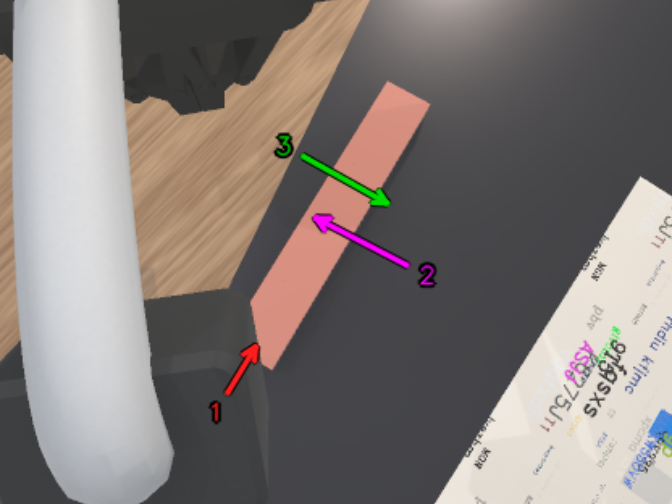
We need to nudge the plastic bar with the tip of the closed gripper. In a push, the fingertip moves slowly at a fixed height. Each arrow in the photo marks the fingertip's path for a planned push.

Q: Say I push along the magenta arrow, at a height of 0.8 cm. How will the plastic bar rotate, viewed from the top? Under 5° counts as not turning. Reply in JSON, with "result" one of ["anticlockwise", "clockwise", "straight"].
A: {"result": "clockwise"}
